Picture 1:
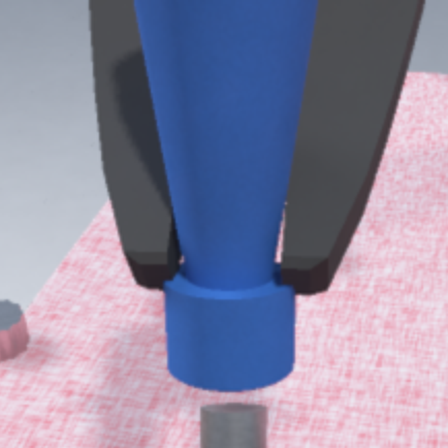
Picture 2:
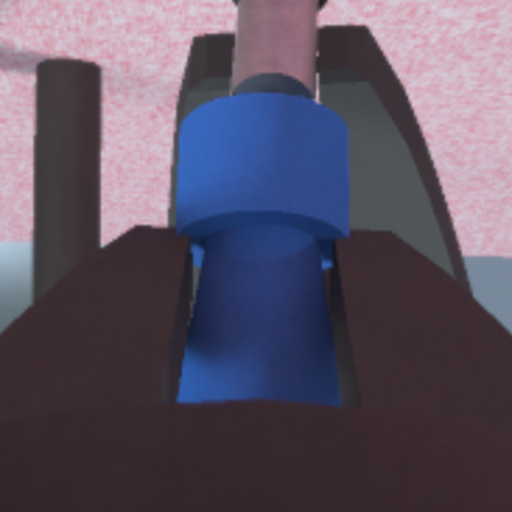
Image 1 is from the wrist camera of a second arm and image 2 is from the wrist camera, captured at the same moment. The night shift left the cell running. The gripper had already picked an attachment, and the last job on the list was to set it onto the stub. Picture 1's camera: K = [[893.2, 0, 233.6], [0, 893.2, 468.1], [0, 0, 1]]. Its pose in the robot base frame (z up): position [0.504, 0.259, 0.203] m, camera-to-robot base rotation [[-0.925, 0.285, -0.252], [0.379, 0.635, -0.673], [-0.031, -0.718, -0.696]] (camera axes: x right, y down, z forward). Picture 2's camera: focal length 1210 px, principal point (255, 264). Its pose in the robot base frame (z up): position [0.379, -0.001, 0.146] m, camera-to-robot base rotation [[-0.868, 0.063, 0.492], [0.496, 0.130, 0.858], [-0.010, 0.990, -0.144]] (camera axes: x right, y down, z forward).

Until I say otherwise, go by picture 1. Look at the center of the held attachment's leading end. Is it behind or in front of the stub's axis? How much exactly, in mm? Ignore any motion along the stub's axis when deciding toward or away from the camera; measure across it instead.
behind, 2 mm
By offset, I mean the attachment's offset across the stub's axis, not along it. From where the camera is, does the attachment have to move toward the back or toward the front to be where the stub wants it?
front
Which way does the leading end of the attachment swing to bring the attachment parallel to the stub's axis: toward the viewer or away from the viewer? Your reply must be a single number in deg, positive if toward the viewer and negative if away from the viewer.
+18
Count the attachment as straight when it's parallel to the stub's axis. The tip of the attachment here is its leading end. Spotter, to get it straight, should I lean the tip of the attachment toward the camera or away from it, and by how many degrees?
Toward the camera, 18°
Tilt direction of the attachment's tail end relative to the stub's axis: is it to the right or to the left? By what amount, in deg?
left, 1°
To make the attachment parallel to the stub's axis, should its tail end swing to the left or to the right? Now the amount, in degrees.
right, 1°
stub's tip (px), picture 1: (234, 407)
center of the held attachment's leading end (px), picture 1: (231, 365)
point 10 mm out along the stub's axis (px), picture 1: (234, 351)
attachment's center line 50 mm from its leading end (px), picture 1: (227, 61)
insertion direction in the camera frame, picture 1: [0.00, 0.98, 0.21]
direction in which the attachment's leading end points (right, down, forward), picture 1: [0.01, 0.86, 0.51]
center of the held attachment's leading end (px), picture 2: (264, 133)
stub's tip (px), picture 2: (272, 105)
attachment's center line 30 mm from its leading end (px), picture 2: (260, 345)
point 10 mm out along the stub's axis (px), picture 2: (269, 156)
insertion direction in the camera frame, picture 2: [0.05, -0.76, 0.64]
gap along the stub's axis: 7 mm
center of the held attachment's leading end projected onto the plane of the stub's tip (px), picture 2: (266, 96)
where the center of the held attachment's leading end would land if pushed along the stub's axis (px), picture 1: (231, 406)
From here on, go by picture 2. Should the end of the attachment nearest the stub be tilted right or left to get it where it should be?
right
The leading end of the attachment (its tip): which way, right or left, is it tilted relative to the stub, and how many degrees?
Left, 2°
